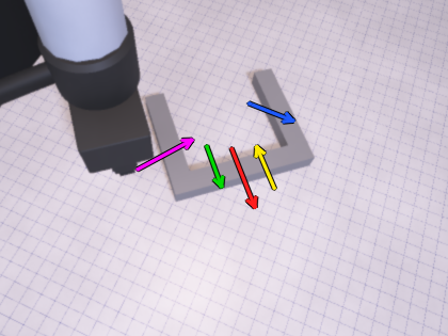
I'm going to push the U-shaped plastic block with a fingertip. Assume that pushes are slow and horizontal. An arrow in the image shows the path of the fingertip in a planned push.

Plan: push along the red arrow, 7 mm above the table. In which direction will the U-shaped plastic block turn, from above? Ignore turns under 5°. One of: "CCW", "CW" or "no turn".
no turn
